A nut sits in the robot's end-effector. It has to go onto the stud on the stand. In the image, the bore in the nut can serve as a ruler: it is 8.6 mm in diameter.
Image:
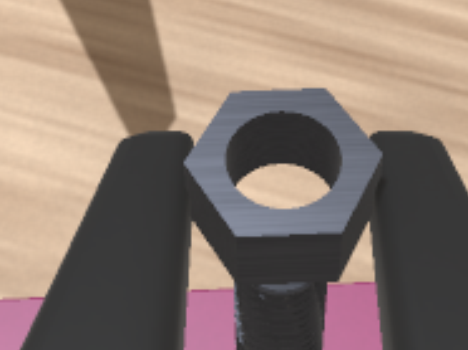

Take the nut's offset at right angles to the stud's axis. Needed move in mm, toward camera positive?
-1 mm

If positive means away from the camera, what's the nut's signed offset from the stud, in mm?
-1 mm
